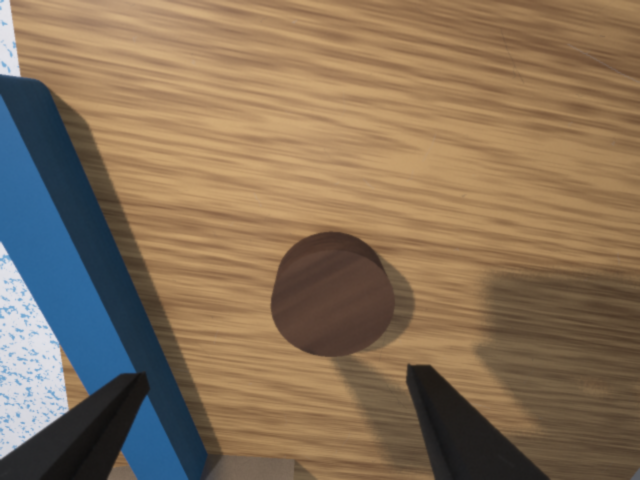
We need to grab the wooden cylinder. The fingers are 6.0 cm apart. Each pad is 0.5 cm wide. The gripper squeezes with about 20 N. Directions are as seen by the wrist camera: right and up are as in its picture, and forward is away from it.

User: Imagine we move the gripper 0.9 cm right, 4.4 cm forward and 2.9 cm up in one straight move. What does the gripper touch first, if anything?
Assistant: Nothing

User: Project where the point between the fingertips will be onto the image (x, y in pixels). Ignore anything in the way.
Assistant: (317, 247)

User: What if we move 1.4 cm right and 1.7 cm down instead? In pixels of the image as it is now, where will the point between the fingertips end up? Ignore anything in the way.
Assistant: (337, 450)

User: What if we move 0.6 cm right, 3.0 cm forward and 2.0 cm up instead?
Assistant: (308, 274)
